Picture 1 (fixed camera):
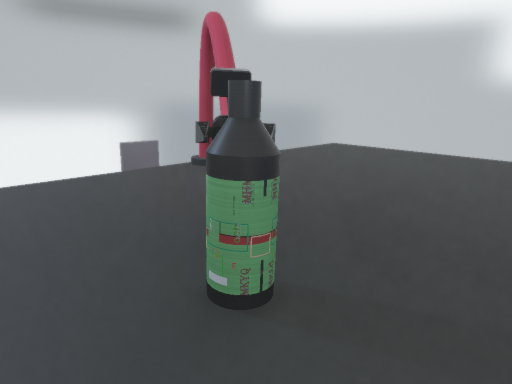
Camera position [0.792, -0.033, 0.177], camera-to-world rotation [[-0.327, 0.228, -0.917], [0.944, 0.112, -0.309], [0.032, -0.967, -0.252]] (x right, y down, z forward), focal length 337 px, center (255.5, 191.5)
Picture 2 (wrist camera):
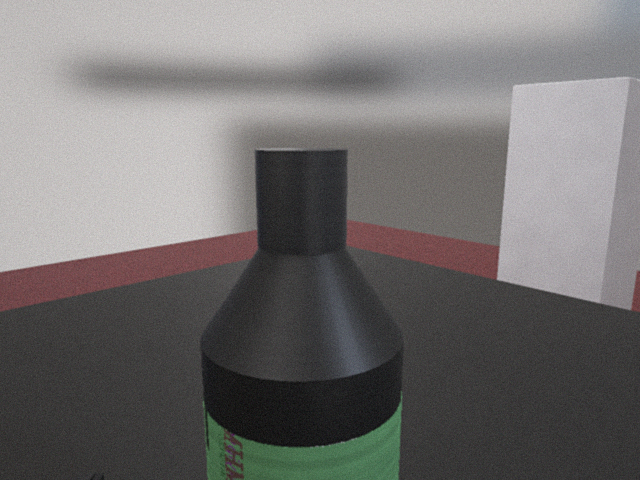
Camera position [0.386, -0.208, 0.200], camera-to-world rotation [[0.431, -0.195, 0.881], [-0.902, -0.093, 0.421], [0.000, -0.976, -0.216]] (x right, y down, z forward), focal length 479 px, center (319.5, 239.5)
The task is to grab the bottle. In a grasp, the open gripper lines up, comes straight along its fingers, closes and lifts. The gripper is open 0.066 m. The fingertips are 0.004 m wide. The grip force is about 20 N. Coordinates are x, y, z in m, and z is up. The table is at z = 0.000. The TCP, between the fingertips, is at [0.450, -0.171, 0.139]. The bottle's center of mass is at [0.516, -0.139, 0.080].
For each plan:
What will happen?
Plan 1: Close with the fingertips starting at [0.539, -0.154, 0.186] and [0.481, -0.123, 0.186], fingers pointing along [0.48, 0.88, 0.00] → It's held firmly, and lifts cleanly.
